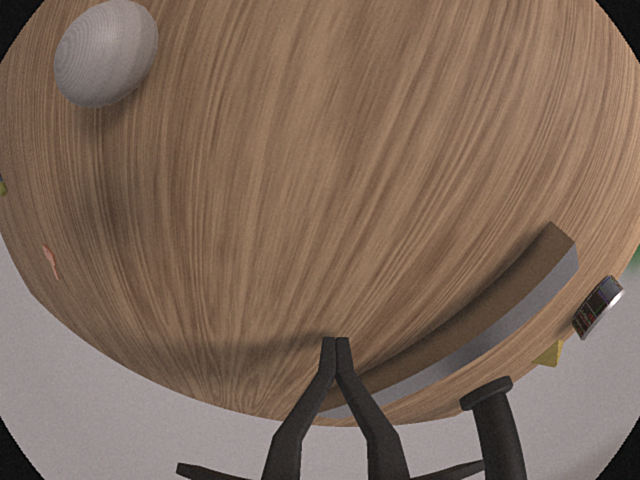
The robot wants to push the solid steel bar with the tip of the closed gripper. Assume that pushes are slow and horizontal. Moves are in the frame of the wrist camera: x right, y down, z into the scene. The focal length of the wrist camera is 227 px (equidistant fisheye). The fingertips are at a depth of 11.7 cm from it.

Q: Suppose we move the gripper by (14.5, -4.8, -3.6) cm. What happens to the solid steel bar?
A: It slides, and turns clockwise by about 15° (seen from above).
